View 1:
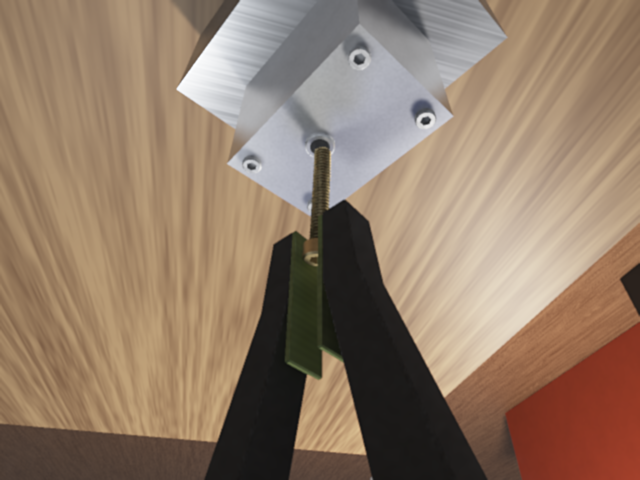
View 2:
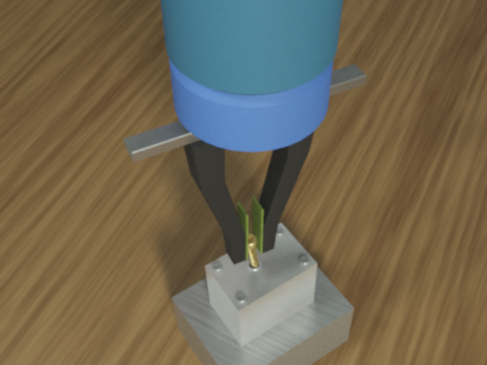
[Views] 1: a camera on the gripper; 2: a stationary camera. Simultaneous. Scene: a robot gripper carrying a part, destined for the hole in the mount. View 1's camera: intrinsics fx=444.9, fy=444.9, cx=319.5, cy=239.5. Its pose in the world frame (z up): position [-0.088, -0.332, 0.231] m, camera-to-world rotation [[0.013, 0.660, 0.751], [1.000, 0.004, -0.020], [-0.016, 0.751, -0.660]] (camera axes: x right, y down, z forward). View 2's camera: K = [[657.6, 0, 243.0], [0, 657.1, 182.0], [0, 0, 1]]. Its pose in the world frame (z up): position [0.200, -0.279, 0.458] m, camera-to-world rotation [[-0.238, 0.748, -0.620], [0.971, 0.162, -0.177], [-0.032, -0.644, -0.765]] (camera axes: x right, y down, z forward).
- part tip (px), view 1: (322, 152)
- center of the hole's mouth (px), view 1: (319, 147)
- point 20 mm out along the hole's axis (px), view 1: (318, 194)
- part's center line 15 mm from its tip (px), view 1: (320, 194)
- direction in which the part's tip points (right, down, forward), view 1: [0.04, -0.87, 0.50]
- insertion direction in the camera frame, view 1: [0.02, -0.75, 0.66]
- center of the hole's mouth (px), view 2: (253, 263)
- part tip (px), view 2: (254, 263)
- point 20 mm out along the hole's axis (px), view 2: (253, 244)
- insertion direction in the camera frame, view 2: [0.03, 0.64, 0.76]
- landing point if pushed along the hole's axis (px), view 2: (255, 264)
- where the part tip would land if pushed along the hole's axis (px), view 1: (322, 148)

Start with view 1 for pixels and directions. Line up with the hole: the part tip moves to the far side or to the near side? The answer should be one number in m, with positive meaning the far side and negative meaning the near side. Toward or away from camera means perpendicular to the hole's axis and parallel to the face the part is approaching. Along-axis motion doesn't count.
-0.0004

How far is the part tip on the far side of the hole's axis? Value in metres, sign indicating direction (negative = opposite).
0.0004

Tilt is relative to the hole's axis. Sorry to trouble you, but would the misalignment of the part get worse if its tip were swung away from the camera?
No

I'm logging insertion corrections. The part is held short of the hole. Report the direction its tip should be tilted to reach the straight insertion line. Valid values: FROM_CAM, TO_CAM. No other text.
FROM_CAM

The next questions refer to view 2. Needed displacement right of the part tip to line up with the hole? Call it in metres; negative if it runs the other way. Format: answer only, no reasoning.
-0.0007

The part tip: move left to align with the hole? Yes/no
yes
